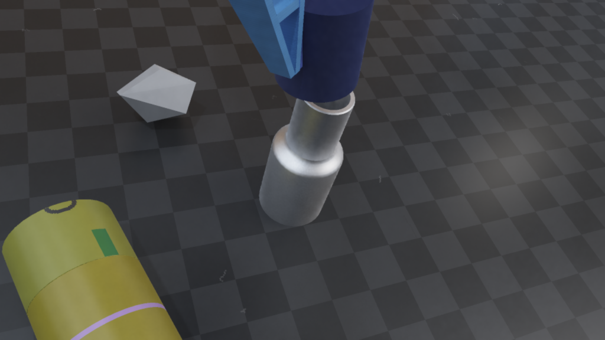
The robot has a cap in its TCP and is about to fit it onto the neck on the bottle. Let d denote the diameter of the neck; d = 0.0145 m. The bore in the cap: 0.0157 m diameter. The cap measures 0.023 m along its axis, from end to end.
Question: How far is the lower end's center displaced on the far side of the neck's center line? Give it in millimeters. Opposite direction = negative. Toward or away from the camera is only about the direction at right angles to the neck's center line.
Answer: -3.7
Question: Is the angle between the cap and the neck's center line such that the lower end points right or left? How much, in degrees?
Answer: right, 9 deg
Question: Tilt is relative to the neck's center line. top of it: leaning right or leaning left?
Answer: left
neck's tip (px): (328, 93)
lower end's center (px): (316, 74)
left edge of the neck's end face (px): (301, 84)
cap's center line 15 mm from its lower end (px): (322, 19)
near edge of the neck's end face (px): (322, 111)
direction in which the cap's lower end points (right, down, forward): [-0.06, 0.62, 0.78]
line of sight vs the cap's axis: 50 deg
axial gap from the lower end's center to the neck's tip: 7.6 mm
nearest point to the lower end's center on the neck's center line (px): (336, 70)
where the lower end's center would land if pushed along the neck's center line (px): (309, 97)
